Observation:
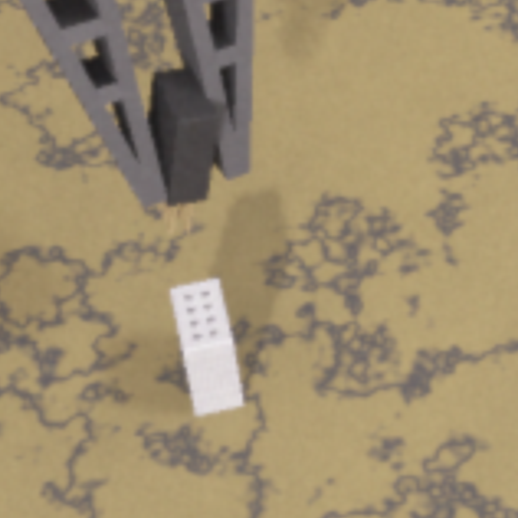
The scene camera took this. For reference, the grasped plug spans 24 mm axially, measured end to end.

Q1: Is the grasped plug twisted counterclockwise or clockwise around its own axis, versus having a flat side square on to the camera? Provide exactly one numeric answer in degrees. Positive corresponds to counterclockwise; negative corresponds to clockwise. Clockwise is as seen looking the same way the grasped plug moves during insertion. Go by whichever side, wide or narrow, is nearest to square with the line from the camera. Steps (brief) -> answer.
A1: Across its tip, its midline runs from (160, 214) to (181, 211)
Square to the camera, that would run from (159, 211) to (181, 214)
So it's rolled about 23° counterclockwise
Final answer: 23

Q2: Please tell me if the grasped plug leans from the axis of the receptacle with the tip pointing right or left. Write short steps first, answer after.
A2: Tip at (170, 212)
20 mm back along its center line: (183, 112)
If it were straight, that would be at (152, 120)
The difference has a component of 31.9 px right
At about 7.17 px/mm, that's 31.9 / 7.17 = 4.4 mm
Its upper end leans asin(4.4 / 20) = 13° that way, so its tip points left
Final answer: Left

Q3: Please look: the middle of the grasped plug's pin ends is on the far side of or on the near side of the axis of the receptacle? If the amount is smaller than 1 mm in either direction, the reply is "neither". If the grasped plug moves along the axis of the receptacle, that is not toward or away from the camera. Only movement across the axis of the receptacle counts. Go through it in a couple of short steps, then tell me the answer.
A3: Tip at (170, 212), receptacle at (200, 313)
Gap along the axis ≈ 15.0 mm
Pushed straight in, it lands at (183, 276)
Its miss has a component of 39.3 px to the far side
Scale that way ≈ 5.14 px/mm
Offset = 39.3 / 5.14 = 7.6 mm
Final answer: Far side

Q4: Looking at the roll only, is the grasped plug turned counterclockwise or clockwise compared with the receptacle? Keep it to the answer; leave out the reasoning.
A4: Counterclockwise

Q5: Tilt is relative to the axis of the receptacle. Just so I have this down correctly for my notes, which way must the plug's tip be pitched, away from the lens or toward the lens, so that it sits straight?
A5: Away

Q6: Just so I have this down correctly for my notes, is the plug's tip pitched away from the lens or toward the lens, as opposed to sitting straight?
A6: Toward

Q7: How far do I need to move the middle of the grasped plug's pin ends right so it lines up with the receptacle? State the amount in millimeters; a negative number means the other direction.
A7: 1.5

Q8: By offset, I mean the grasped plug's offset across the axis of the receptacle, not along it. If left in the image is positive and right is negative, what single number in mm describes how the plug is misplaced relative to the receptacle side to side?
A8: +1.5 mm
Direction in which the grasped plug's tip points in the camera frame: [-0.17, 0.75, 0.64]
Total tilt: 13°
